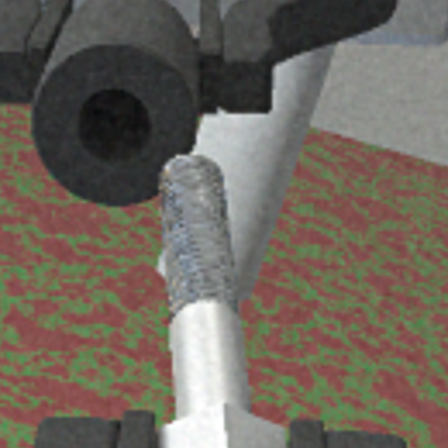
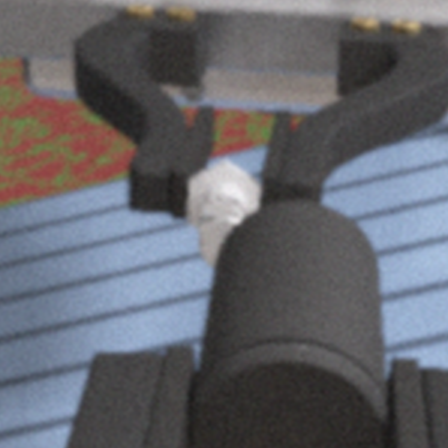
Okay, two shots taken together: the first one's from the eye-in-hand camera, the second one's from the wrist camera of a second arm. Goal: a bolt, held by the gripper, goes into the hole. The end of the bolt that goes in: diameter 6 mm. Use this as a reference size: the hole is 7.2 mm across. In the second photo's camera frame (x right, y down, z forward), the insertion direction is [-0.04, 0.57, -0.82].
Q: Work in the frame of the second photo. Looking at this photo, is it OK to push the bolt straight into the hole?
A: No. Swing the bolt's tail end 3 deg to the right and 18 deg nearer to the camera, pivoting on its leading end. Move the bolt 0.0074 m to the right and 0.0026 m nearer to the camera. Then slide it straight in.
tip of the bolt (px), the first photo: [191, 180]
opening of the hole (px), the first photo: [113, 126]
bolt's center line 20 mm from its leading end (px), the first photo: [205, 324]
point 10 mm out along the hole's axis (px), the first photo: [107, 155]
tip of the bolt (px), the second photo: [226, 245]
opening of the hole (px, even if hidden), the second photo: [296, 275]
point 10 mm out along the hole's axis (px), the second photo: [299, 229]
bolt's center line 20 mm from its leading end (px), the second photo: [224, 219]
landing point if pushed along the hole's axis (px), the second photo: [219, 289]
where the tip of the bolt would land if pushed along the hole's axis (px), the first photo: [191, 150]
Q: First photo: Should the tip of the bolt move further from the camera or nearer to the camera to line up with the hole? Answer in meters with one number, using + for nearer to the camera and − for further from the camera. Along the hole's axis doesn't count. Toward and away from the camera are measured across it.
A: +0.0013
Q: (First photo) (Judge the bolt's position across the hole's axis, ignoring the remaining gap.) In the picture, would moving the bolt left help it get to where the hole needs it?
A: Yes
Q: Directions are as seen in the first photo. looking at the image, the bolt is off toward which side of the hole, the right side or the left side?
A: the right side
